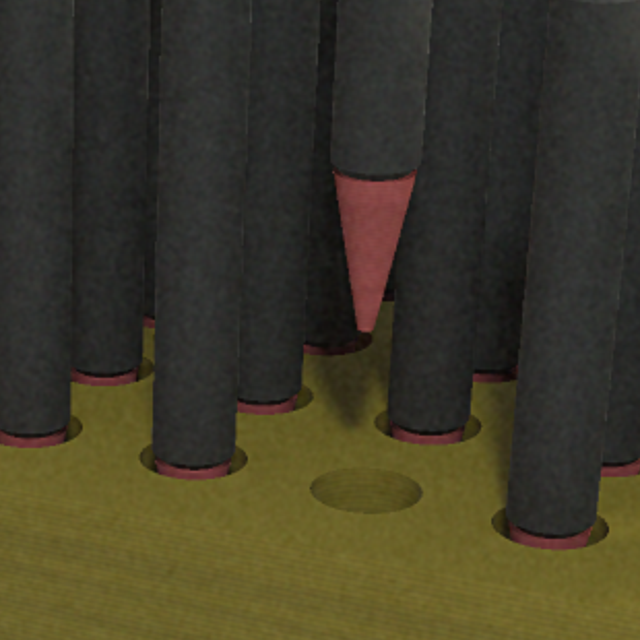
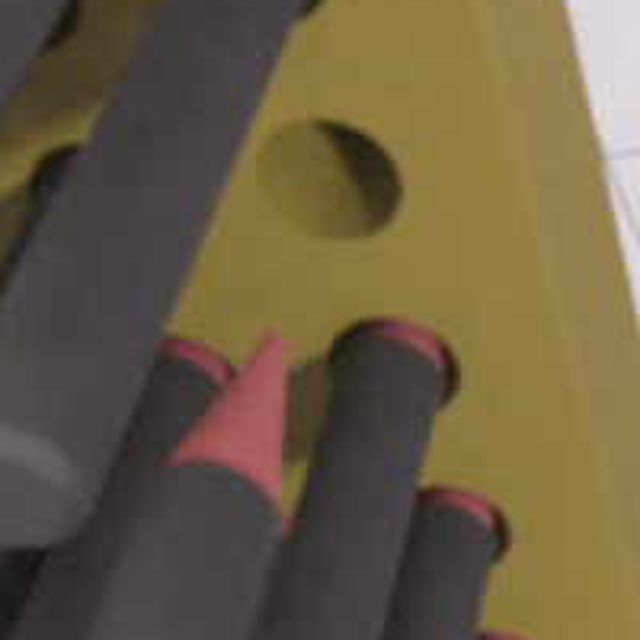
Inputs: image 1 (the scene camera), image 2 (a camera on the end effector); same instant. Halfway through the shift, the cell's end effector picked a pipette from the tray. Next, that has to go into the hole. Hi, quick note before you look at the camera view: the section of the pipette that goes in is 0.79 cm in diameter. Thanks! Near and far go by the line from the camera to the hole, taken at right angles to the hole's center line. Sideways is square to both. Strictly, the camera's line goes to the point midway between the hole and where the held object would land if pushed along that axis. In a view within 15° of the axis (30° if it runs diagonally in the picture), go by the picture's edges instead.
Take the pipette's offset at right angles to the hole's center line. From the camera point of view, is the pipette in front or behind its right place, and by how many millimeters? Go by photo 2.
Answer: Behind, 1.3 mm
